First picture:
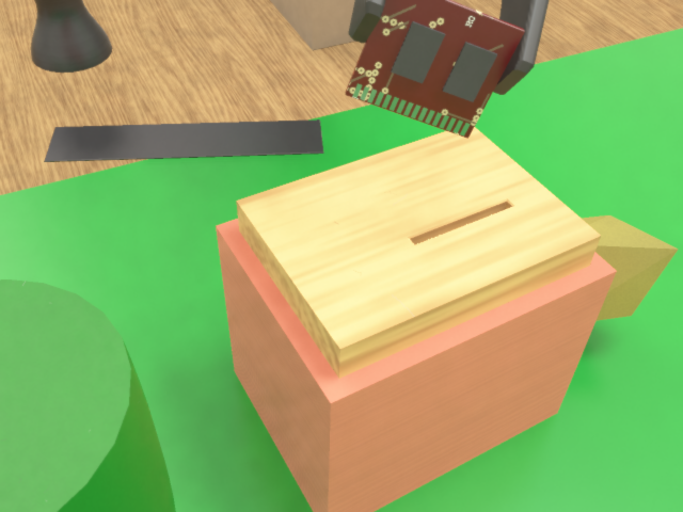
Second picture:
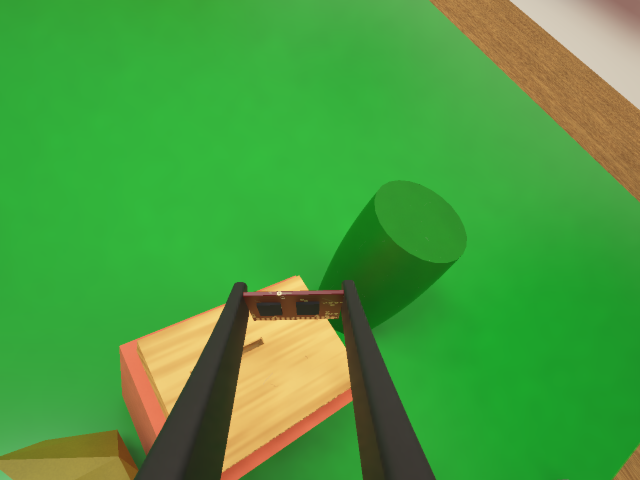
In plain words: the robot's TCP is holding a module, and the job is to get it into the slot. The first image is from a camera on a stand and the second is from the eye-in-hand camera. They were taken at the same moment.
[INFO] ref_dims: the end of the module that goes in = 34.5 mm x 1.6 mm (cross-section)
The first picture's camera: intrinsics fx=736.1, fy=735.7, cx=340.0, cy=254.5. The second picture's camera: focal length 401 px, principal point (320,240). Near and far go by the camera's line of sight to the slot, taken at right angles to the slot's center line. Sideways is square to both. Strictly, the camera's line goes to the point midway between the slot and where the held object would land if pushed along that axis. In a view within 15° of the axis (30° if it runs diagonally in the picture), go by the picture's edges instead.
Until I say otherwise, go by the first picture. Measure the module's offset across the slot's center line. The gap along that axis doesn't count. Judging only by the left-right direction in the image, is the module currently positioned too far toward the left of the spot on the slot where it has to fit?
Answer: Yes
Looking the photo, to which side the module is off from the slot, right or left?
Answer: Left
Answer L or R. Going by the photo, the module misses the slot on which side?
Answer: L
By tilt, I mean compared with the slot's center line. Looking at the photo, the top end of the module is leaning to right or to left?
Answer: right
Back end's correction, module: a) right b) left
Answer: b
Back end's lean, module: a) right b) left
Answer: a
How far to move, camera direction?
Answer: 6.6 mm away from the camera.
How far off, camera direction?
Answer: 6.6 mm too close to the camera.
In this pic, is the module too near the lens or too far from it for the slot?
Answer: Too near
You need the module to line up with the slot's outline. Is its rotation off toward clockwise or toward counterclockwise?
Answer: It's off toward clockwise.
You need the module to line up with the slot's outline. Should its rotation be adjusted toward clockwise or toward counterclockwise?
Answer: It should be adjusted toward counterclockwise.
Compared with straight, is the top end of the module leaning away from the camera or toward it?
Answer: Away
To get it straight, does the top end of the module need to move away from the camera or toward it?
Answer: Toward
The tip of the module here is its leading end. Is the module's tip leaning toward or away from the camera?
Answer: It's leaning toward the camera.
